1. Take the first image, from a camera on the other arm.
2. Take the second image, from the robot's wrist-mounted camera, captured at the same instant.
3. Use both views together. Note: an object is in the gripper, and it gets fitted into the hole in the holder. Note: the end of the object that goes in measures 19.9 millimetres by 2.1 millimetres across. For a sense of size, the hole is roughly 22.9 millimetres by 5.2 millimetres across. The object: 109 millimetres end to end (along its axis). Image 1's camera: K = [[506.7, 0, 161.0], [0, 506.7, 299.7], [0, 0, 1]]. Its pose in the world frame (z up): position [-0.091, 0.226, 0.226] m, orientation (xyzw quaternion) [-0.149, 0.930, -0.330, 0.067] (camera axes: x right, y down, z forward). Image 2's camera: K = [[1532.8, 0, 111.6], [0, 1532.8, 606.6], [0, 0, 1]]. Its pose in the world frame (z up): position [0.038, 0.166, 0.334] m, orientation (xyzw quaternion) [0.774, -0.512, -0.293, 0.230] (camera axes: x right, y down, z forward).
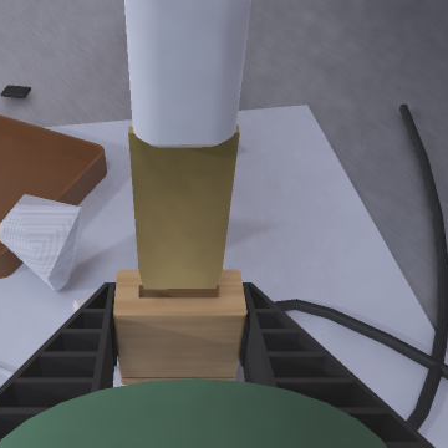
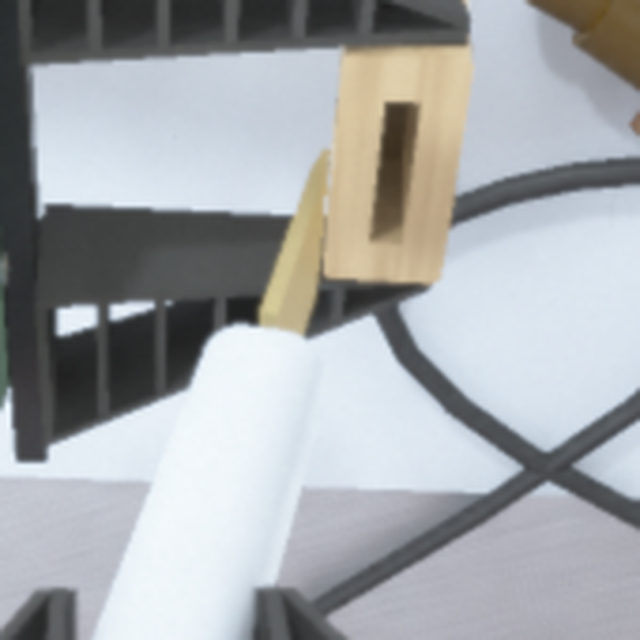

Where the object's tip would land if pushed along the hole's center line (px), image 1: [178, 318]

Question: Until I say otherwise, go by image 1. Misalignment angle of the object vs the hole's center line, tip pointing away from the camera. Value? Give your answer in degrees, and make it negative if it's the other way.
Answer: 7

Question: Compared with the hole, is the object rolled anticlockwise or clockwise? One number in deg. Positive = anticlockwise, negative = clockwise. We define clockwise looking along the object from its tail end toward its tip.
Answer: 0
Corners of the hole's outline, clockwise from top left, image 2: [384, 101], [421, 102], [402, 244], [368, 242]
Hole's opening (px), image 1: [179, 291]
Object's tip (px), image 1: [179, 287]
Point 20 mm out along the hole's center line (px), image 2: [394, 244]
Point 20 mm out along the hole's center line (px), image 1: [181, 235]
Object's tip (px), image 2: [321, 207]
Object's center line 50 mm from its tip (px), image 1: [184, 105]
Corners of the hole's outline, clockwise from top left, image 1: [139, 285], [219, 285], [221, 298], [138, 298]

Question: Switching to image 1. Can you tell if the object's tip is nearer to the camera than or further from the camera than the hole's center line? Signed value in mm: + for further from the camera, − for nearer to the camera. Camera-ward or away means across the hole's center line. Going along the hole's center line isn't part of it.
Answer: -10.4

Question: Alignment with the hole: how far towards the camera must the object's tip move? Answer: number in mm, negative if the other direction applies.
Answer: -10.4
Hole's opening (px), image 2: [394, 175]

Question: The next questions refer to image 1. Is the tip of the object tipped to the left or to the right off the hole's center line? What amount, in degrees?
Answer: 0°
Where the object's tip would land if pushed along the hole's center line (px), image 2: [324, 168]
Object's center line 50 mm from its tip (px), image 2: [257, 403]

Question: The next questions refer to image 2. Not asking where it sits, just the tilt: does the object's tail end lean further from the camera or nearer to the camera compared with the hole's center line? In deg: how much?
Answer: Nearer, 1°

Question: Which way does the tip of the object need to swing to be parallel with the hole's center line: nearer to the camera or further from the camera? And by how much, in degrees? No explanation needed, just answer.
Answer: Nearer, 1°

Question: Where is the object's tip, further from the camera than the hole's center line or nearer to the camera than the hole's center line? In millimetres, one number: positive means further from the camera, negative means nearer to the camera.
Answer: -1.2
